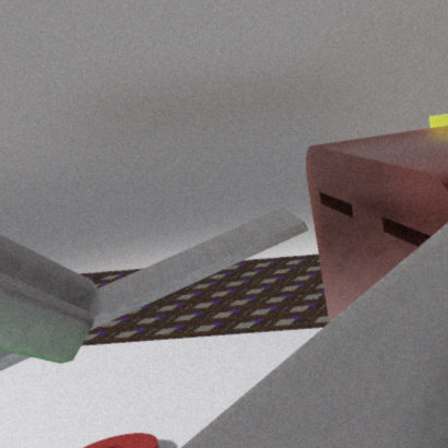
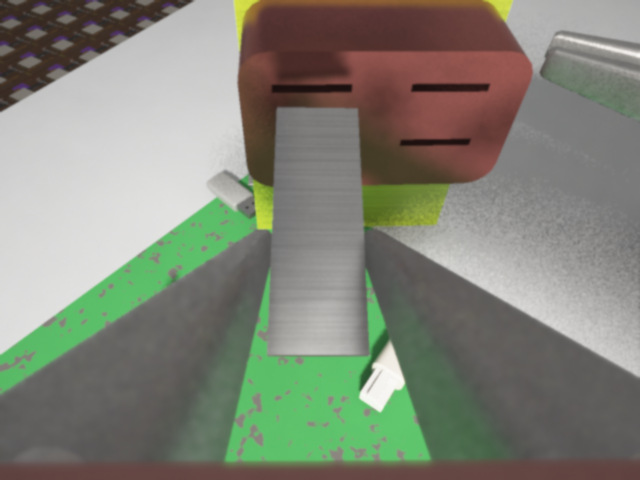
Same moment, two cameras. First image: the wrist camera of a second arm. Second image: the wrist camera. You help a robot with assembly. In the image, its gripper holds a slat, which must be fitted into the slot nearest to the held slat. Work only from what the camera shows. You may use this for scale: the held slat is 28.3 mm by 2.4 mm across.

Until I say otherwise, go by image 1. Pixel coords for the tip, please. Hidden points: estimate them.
(295, 218)
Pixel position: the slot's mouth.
(335, 204)
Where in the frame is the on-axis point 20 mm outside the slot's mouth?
(255, 218)
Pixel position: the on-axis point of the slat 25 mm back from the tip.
(196, 262)
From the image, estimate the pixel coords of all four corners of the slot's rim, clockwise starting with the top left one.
(319, 191), (351, 204), (353, 218), (321, 204)
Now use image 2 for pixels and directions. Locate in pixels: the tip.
(317, 109)
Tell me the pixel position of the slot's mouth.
(312, 88)
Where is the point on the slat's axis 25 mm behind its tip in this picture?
(317, 169)
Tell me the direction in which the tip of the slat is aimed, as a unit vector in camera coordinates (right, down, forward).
[-0.01, -0.91, 0.42]
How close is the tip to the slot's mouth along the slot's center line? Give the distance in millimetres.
10.9 mm
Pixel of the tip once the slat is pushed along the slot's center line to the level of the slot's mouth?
(315, 91)
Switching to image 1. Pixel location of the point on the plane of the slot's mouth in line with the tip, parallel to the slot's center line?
(337, 210)
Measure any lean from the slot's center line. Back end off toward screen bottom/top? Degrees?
Toward screen bottom, 13.9°
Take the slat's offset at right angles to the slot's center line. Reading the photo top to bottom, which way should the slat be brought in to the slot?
Toward the top
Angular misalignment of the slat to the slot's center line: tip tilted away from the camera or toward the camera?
toward
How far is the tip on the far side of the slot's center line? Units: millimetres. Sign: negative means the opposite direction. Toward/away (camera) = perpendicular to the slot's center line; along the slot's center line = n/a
-1.1
